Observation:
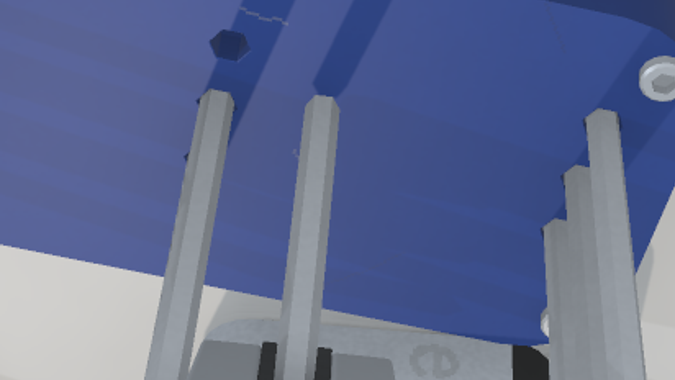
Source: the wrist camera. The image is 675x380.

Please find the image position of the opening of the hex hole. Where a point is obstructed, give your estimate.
(230, 46)

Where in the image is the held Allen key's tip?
(322, 106)

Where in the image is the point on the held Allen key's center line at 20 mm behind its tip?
(307, 247)

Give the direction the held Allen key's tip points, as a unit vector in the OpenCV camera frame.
[0.06, -0.60, 0.80]

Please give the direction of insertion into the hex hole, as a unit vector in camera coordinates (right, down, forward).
[0.06, -0.60, 0.80]

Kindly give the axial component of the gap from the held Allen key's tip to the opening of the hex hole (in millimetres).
1.6

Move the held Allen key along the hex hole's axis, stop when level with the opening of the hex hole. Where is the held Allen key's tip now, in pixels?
(323, 96)

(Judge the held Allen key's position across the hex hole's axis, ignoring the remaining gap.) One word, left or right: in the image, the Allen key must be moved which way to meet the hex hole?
left

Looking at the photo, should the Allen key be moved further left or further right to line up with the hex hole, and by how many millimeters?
Further left, 9.6 mm

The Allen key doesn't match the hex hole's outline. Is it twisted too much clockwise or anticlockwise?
anticlockwise

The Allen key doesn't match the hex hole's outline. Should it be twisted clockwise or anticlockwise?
clockwise

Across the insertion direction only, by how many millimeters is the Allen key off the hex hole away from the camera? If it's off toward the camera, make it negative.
+4.4 mm

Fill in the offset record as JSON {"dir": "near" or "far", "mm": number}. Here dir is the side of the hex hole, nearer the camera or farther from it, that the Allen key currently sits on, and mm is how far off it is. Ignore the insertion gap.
{"dir": "far", "mm": 4.4}
